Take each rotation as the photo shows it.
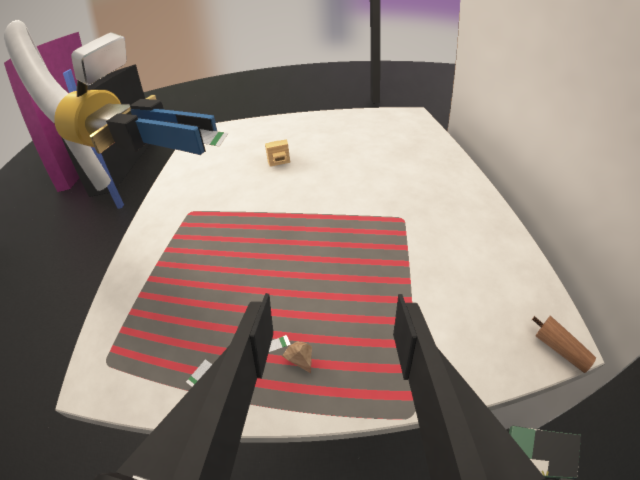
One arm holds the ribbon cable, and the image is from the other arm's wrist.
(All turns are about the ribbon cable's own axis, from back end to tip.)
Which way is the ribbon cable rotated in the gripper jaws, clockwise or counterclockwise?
Counterclockwise
